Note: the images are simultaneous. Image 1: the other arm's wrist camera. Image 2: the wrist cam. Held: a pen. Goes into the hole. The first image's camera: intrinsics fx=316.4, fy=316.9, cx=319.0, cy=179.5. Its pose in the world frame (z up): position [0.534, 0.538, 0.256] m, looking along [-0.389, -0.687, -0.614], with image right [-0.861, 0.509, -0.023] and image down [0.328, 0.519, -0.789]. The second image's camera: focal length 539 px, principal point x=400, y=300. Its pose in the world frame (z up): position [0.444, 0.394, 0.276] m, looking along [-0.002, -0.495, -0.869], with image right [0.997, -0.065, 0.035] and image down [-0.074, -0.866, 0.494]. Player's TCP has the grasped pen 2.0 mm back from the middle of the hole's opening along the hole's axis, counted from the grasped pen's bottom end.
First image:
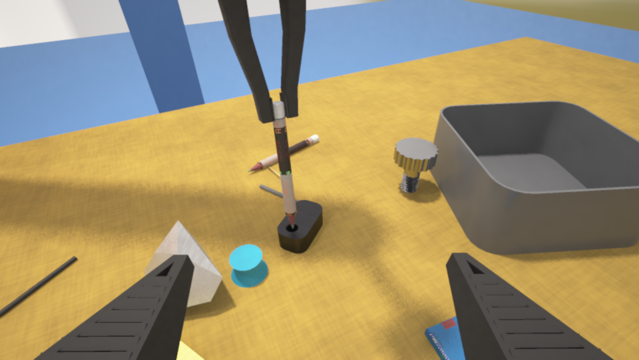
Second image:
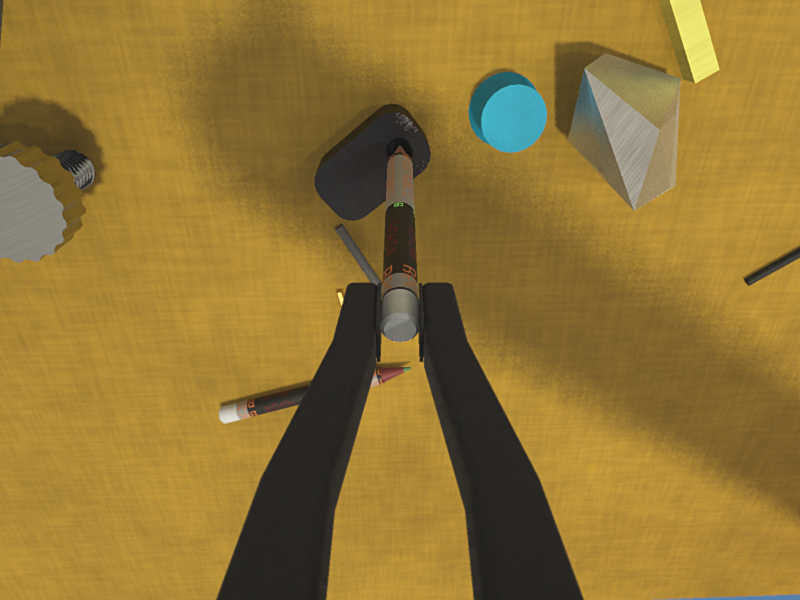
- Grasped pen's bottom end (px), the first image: x=292, y=228
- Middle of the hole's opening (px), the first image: x=292, y=227
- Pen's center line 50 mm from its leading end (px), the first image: x=287, y=184
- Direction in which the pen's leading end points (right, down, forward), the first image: [0.06, 0.87, 0.48]
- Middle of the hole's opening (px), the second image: x=399, y=152
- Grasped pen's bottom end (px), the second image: x=400, y=146
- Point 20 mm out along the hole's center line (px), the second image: x=400, y=164
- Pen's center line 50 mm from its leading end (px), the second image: x=400, y=198
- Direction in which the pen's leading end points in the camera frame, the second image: [0.00, -0.63, 0.78]
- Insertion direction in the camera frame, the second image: [-0.03, -0.49, 0.87]
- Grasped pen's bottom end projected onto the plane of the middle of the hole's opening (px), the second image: x=399, y=145
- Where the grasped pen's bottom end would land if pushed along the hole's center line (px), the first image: x=293, y=229

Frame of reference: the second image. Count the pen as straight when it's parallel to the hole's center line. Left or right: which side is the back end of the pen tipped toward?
Left

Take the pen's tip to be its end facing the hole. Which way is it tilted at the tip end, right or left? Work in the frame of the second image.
right

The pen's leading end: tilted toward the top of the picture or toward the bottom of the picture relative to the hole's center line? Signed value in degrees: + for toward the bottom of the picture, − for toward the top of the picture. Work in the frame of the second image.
-9

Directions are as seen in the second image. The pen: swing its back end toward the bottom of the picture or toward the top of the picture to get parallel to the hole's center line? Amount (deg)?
Up, 9°

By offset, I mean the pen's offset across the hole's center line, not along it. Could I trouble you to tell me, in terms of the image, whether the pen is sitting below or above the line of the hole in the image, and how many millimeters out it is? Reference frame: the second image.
Above, 3 mm

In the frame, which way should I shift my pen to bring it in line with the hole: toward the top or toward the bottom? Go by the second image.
bottom
